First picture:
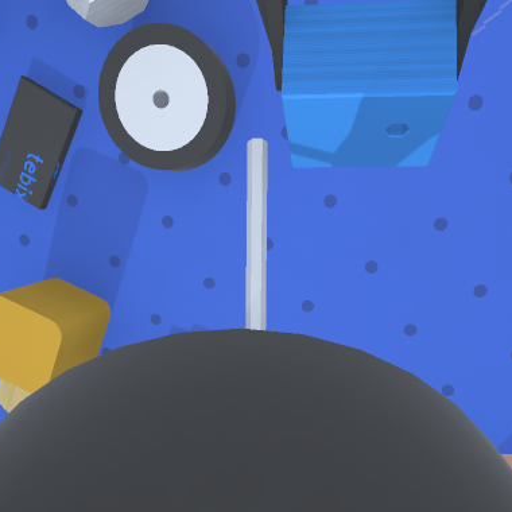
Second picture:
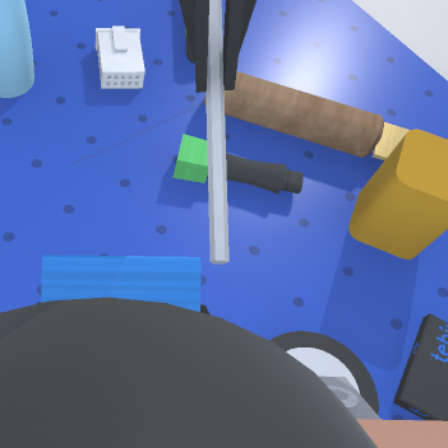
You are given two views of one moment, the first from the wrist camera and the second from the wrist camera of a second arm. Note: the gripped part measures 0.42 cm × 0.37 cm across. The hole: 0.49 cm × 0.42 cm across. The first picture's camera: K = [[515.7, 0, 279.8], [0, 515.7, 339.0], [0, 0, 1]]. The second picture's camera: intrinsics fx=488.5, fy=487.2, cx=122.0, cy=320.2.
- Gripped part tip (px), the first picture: x=257, y=141
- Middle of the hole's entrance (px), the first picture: x=397, y=130
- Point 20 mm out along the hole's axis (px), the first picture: x=396, y=225
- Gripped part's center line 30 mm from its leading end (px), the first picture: x=256, y=282
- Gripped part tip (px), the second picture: x=219, y=262
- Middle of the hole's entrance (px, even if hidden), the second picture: x=91, y=261
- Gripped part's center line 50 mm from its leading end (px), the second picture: x=214, y=58
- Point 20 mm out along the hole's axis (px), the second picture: x=92, y=170
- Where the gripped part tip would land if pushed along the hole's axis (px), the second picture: x=219, y=264
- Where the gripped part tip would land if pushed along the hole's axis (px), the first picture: x=257, y=139
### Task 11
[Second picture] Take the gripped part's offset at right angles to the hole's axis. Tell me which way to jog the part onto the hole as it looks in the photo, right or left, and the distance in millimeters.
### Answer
Left, 29 millimeters
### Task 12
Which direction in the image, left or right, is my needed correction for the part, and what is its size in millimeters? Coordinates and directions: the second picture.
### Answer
Left, 29 mm
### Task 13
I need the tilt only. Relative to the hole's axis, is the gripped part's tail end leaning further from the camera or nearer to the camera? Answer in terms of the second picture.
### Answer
Further
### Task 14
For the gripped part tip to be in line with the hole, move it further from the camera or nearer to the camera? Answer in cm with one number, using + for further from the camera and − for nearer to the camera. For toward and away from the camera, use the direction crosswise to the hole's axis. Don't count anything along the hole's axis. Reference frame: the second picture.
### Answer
-0.4
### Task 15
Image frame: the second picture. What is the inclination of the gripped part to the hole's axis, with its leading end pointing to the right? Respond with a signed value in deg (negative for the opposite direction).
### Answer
1.5
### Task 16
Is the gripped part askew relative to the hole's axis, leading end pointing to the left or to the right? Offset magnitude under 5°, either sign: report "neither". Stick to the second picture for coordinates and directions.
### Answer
neither
